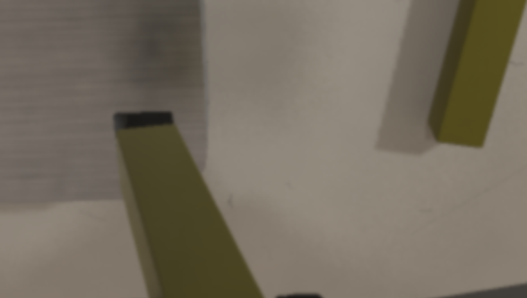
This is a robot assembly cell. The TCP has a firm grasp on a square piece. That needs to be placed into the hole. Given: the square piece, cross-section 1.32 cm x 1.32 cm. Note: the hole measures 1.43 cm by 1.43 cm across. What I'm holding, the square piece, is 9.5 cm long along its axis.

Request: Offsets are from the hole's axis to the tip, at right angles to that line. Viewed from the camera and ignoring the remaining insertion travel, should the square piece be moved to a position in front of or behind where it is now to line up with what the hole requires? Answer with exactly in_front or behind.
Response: behind
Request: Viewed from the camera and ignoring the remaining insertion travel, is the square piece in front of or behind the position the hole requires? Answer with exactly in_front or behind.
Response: in_front
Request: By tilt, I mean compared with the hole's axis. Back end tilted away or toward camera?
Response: toward
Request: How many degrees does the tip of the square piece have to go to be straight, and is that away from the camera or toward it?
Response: 11°, toward the camera
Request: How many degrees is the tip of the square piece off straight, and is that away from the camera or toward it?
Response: 11°, away from the camera
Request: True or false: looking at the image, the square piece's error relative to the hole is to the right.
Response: True
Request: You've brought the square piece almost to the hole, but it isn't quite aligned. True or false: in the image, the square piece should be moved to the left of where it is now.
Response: True
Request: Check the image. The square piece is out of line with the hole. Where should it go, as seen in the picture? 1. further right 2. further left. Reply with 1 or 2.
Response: 2
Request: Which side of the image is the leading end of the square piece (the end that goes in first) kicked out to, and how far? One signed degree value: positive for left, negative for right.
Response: 9°
